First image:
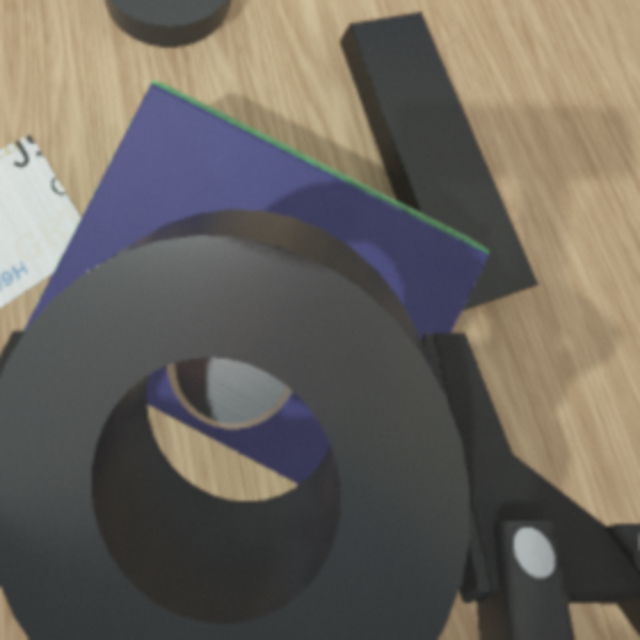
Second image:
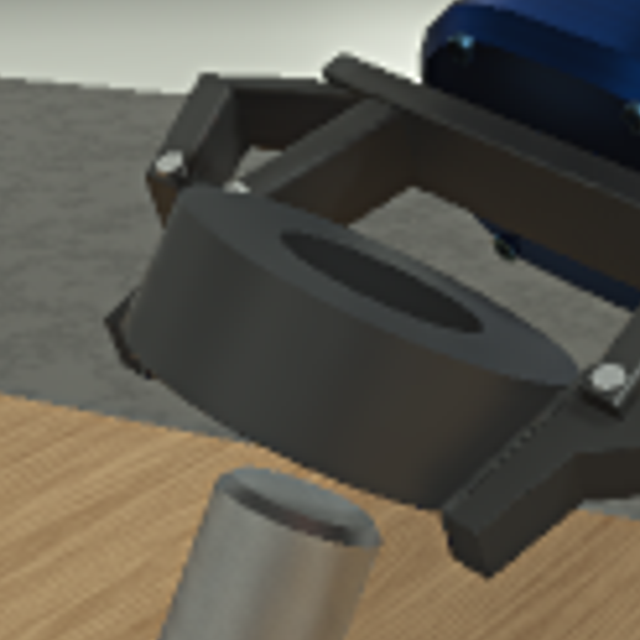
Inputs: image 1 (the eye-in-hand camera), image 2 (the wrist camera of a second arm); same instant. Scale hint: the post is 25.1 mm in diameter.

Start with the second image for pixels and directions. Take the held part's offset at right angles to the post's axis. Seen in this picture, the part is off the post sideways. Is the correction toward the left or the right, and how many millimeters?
Toward the right, 2.0 mm
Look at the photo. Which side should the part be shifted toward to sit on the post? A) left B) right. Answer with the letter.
B
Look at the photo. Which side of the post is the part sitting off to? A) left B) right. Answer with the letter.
A
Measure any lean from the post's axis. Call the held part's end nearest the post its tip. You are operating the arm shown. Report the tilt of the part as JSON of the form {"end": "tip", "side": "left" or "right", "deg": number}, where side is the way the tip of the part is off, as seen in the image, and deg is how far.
{"end": "tip", "side": "left", "deg": 4}
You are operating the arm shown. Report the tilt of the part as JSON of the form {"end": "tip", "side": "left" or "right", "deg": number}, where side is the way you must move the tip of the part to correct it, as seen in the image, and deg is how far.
{"end": "tip", "side": "right", "deg": 4}
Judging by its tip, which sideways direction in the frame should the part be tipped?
Right
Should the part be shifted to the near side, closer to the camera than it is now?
Yes
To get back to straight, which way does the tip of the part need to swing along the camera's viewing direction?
Toward the camera
